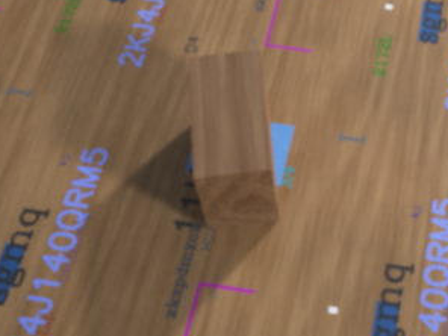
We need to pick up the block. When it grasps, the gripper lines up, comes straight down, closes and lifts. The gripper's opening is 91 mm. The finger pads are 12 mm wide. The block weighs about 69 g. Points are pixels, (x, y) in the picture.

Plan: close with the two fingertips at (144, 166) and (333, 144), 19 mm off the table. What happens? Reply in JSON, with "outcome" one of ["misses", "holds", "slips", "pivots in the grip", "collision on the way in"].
{"outcome": "holds"}
